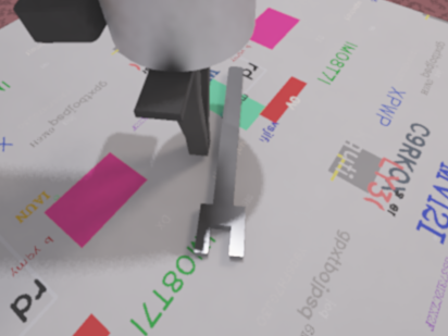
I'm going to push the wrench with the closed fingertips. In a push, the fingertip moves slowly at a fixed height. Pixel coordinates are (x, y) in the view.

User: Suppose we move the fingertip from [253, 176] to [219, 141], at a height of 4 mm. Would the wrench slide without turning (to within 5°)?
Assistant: Yes
